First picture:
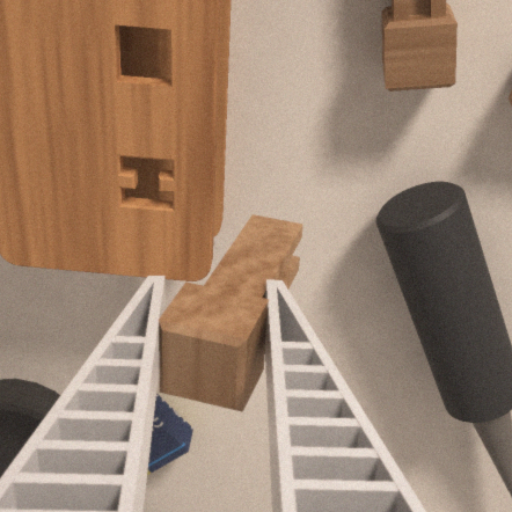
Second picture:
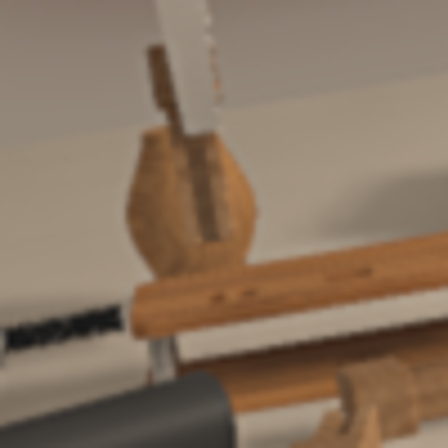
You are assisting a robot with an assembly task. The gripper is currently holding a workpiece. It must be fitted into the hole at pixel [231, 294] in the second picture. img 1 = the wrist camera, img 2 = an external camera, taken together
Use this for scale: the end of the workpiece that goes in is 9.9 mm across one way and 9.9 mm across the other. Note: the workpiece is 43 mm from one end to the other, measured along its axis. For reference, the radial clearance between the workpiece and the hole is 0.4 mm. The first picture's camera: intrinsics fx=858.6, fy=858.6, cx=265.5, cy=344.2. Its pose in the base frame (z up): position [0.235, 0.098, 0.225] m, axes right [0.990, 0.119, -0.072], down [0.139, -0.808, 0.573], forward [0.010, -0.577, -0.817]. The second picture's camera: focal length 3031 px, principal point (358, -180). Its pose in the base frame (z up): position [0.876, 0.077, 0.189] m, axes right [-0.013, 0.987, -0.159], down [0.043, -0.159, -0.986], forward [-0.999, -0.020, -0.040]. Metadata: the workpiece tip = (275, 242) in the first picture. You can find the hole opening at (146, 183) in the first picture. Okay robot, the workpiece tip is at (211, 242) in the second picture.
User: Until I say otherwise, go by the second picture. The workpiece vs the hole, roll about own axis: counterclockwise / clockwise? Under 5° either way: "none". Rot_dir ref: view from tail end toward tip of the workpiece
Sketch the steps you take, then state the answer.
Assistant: Across its tip, its midline runs from (188, 246) to (234, 238)
Matched to the hole, that would run from (188, 246) to (234, 238)
So it's rolled about 0°
Final answer: none
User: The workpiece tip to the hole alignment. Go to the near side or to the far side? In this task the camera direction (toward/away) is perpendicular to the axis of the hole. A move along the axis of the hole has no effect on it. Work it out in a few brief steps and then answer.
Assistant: The second picture: tip at (211, 242), hole at (231, 294)
The first picture: tip at (275, 242), hole at (146, 183)
Let g be the gap along the axis, d the offset away from the second picture's camera, and s the offset to the right in the second picture
s ≈ -2.6 mm
In the second picture it looks 11.6 mm out along the axis: 0.98 g + 0.19 d = 11.6
In the first picture it looks 26.6 mm across the axis (right is positive): -0.91 d - 0.41 s = 26.6
Solving: g = 17.3 mm, d = -28.1 mm
Final answer: Far side
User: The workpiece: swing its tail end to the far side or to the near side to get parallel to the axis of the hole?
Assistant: Near side
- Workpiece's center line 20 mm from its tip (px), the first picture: (244, 294)
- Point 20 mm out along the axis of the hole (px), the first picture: (126, 228)
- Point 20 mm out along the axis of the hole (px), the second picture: (217, 206)
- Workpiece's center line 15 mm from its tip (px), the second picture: (199, 172)
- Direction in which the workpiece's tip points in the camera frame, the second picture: [0.17, 0.97, -0.17]
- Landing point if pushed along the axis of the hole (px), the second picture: (224, 320)
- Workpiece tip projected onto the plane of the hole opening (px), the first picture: (281, 203)
